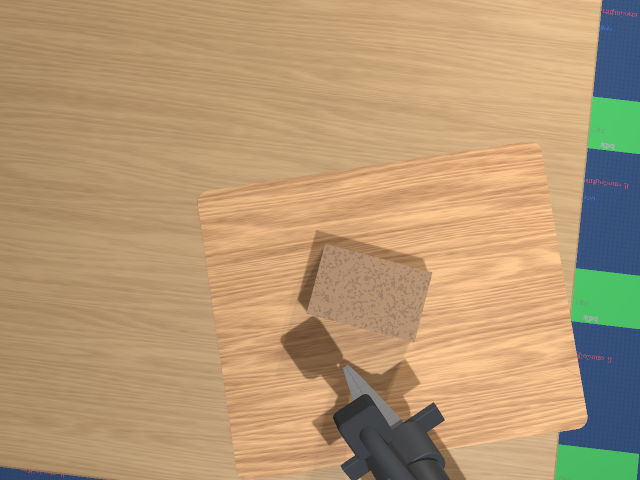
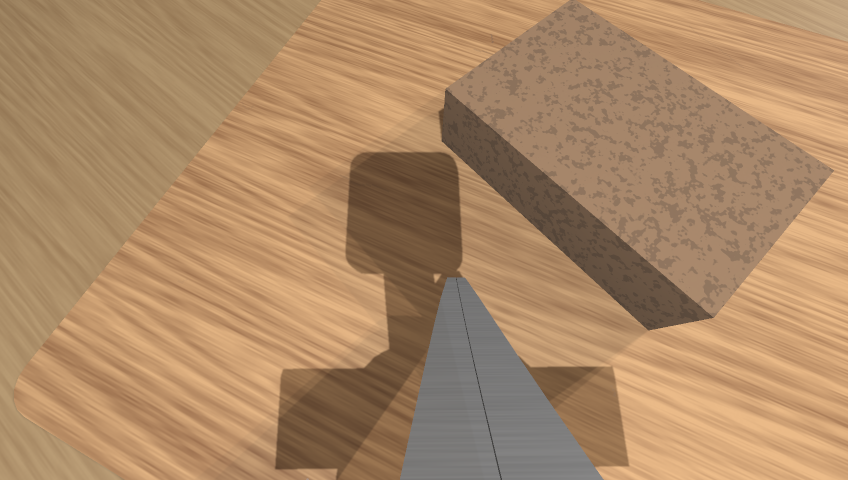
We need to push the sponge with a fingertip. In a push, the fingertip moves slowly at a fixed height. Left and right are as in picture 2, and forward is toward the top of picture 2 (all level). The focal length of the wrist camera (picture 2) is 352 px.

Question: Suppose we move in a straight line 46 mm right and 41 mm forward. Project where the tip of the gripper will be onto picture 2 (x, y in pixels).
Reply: (577, 182)

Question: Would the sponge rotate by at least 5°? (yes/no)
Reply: no

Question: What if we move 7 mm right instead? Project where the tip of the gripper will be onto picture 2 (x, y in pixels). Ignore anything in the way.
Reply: (475, 293)

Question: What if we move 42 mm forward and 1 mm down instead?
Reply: (451, 181)
